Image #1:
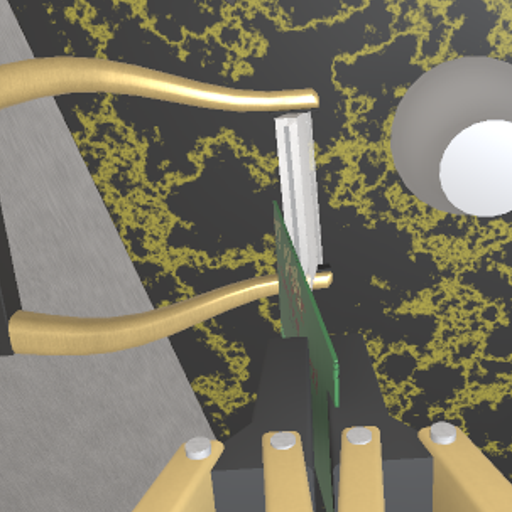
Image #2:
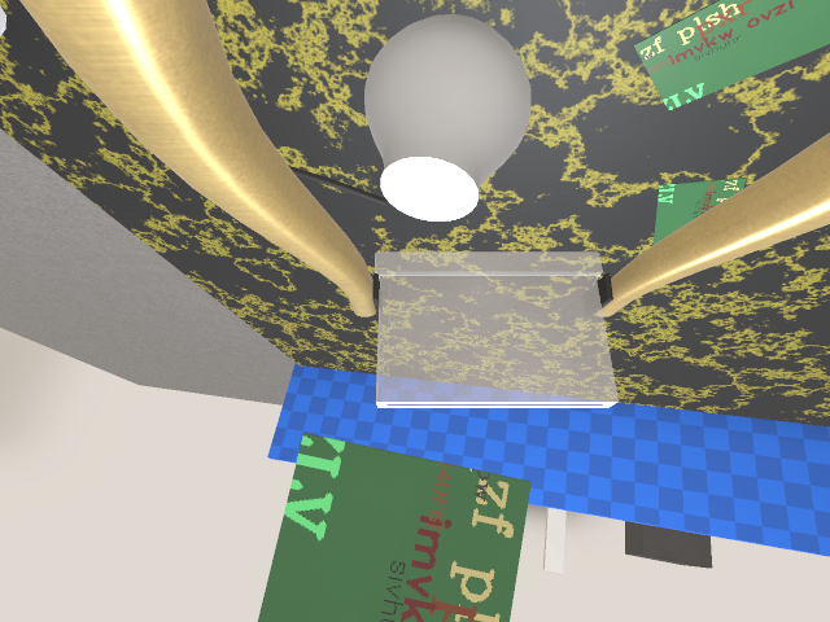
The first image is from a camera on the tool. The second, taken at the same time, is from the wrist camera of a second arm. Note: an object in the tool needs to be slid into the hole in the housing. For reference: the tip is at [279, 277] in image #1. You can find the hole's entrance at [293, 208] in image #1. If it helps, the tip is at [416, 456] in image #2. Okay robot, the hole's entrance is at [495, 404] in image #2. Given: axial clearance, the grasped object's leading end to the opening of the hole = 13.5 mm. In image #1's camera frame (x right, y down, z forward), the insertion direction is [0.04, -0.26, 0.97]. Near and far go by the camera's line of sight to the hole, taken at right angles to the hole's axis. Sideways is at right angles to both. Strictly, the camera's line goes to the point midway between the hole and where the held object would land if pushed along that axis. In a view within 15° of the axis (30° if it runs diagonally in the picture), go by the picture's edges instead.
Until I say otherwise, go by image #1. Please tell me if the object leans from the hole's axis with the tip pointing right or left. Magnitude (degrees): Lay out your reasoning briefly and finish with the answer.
Tip at [279, 277]
50 mm back along its center line: [307, 366]
If it were straight, that would be at [255, 336]
The difference has a component of 60.9 px right
At about 3.91 px/mm, that's 60.9 / 3.91 = 15.6 mm
Its tail end leans asin(15.6 / 50) = 18° that way, so its tip points left
So: left, 18°
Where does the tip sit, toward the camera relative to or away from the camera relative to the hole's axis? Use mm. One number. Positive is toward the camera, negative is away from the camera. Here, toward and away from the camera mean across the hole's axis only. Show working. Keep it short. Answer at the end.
Image #1: tip at [279, 277], hole at [293, 208]
Image #2: tip at [416, 456], hole at [495, 404]
Let g be the gap along the axis, d the offset away from image #1's camera, and s the offset to the right in image #1
s ≈ 5.1 mm
In image #1 it looks 22.1 mm out along the axis: 0.22 g + 0.97 d - 0.05 s = 22.1
In image #2 it looks 11.2 mm out along the axis: 0.97 g - 0.15 d + 0.18 s = 11.2
Solving: g = 13.7 mm, d = 19.9 mm
So: -19.9
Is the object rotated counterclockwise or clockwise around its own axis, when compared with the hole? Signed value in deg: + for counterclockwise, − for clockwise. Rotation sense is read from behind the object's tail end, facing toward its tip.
-2
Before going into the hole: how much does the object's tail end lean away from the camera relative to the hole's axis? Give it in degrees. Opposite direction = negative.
4
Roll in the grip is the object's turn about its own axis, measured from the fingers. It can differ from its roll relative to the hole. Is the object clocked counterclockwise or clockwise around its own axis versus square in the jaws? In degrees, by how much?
clockwise, 1°
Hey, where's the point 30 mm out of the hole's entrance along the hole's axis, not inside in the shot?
[283, 228]
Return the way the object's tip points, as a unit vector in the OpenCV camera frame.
[-0.22, -0.43, 0.88]
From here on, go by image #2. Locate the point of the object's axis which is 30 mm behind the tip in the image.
[389, 594]
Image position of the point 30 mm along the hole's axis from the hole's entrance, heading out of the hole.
[504, 535]
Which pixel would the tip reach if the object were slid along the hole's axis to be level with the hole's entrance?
[416, 399]
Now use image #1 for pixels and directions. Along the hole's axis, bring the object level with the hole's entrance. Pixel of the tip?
[284, 265]
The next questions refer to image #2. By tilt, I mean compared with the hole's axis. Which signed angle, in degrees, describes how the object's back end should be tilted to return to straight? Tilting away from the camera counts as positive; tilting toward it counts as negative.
-13°
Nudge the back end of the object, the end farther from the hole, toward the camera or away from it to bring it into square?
Toward the camera
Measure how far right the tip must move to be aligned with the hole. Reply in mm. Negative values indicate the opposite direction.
19.4
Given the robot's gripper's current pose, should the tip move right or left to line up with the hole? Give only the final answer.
right
